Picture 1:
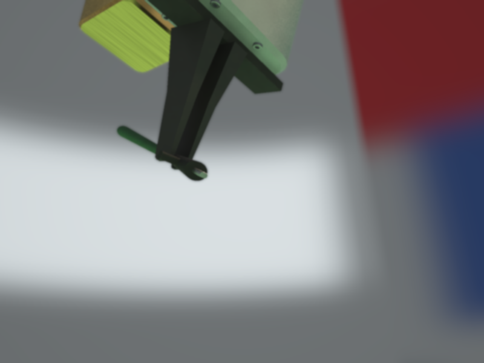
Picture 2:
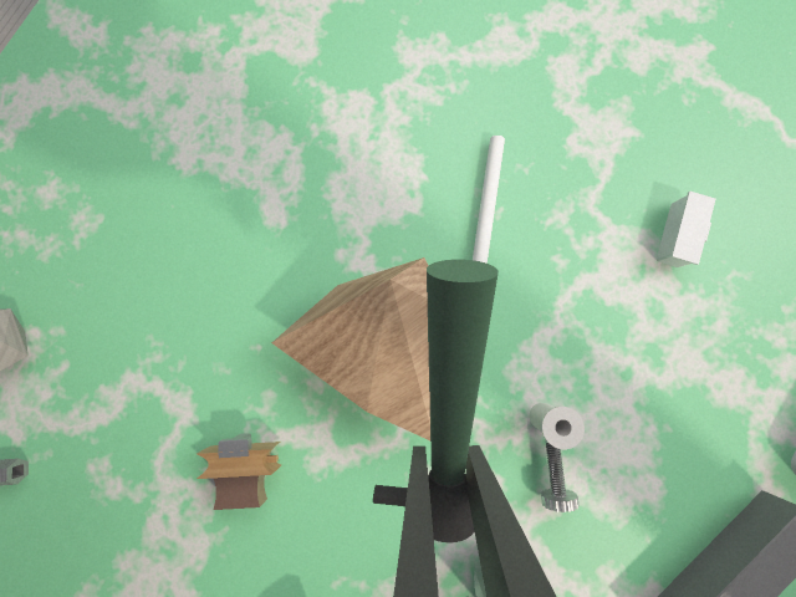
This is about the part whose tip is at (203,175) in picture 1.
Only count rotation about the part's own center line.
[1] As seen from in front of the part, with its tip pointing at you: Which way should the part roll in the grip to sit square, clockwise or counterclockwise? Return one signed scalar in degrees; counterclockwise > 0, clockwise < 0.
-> -6

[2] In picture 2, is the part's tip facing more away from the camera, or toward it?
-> away
